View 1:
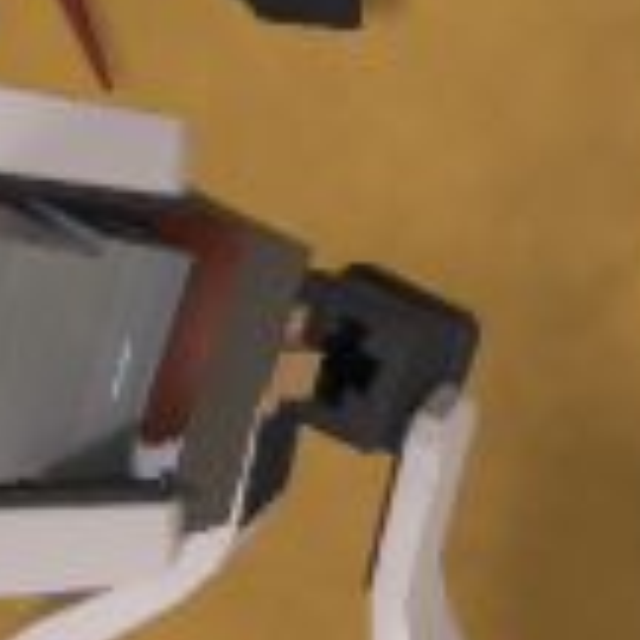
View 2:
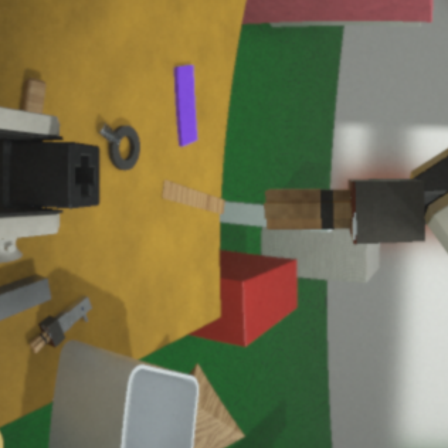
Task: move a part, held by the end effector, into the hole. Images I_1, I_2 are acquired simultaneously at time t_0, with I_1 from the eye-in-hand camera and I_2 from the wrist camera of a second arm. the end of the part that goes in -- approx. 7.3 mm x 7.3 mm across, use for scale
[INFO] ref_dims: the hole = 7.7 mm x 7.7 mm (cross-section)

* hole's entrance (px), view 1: x=335, y=360
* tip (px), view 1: x=273, y=353
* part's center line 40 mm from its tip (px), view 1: x=29, y=342
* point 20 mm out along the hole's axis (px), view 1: x=268, y=358
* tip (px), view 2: x=266, y=209
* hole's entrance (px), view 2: x=86, y=175
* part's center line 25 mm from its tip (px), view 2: x=397, y=207
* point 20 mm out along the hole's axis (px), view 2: x=170, y=176
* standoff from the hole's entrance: 38.5 mm
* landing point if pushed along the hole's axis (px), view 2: x=93, y=205
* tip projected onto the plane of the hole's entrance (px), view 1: x=403, y=358
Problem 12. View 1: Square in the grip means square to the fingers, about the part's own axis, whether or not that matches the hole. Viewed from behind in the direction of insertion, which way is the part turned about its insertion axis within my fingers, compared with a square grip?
Clockwise
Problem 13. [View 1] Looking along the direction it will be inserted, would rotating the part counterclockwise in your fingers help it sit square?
Yes
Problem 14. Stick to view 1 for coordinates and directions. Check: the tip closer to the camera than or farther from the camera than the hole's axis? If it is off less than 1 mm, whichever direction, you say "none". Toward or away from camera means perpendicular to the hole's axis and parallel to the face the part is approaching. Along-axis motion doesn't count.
closer
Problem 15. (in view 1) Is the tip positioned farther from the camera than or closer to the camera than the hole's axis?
closer
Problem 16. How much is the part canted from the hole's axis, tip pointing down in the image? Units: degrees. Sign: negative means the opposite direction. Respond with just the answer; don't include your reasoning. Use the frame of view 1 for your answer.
0
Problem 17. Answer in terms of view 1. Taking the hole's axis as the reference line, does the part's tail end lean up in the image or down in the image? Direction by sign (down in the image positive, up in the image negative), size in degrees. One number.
0
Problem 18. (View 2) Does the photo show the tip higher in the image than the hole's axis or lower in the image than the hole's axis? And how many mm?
lower, 5.9 mm
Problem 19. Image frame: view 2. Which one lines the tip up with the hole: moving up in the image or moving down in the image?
up
